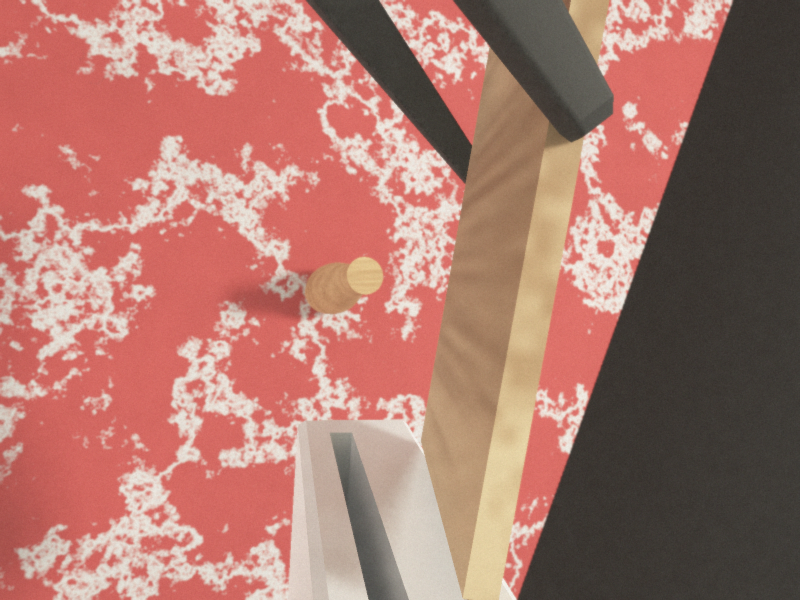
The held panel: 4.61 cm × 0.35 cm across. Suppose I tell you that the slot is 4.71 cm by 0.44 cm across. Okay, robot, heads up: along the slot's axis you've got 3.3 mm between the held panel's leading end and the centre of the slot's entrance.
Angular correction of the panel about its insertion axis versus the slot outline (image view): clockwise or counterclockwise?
counterclockwise

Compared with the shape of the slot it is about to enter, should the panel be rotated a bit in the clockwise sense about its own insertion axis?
No

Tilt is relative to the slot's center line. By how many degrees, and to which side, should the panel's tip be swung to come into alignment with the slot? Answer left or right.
5 degrees, right

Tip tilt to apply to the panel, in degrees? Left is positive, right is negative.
-5°

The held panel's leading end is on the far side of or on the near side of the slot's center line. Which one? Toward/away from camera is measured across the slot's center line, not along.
near side

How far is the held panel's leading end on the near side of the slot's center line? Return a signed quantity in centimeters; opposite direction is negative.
+0.46

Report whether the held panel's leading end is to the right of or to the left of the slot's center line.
right

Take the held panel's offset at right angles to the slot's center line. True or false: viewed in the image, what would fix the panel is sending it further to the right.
False

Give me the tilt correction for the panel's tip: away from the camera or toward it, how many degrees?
Away from the camera, 5°

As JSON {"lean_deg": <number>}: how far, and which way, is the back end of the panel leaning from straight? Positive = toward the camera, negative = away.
{"lean_deg": -5}

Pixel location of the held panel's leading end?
(446, 497)

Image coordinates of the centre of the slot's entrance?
(358, 493)

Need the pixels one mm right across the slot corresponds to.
6.6

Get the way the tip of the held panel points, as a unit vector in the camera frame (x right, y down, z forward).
[-0.17, 0.98, 0.05]

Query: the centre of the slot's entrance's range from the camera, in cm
8.4 cm

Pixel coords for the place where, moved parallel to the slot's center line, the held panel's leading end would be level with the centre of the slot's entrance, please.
(444, 519)
